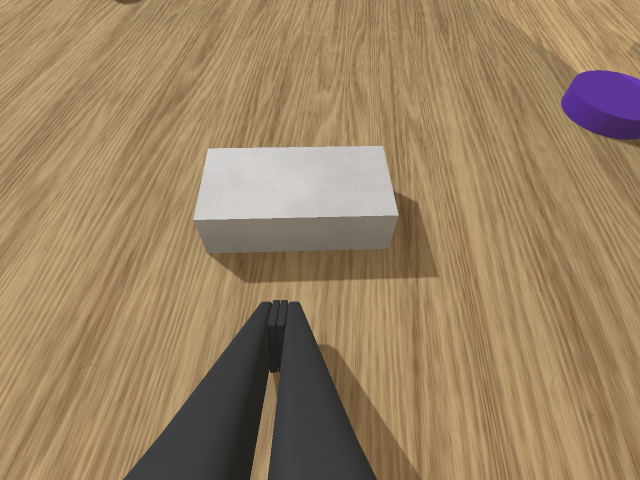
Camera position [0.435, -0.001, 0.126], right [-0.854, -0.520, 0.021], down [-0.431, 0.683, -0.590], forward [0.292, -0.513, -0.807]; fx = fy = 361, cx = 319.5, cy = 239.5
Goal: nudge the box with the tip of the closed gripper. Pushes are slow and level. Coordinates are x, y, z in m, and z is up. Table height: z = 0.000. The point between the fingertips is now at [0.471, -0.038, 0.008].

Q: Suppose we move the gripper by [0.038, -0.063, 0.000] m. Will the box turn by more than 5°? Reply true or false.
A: true
